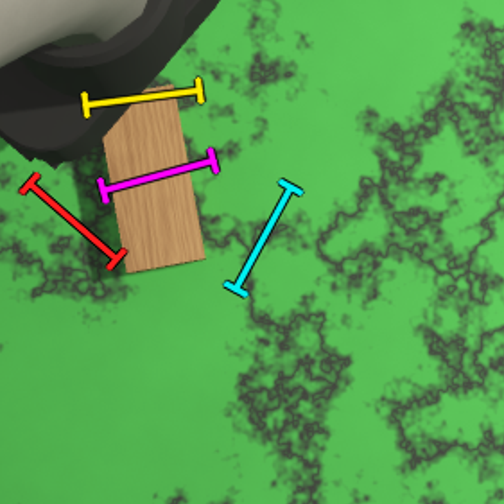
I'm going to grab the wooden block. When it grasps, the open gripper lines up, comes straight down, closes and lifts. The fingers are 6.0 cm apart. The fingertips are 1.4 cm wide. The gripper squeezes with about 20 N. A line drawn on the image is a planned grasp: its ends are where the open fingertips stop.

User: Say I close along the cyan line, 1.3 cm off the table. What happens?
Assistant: The fingers miss it, and close on air.
